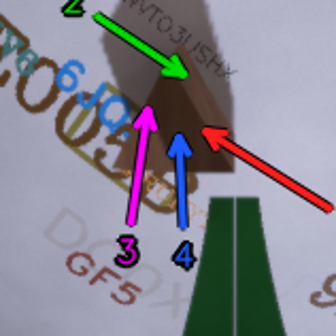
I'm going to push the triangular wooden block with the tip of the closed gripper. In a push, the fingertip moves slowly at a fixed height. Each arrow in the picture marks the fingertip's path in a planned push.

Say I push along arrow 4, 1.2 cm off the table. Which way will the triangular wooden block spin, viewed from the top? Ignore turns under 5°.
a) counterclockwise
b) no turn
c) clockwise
b

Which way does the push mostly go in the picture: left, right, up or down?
up
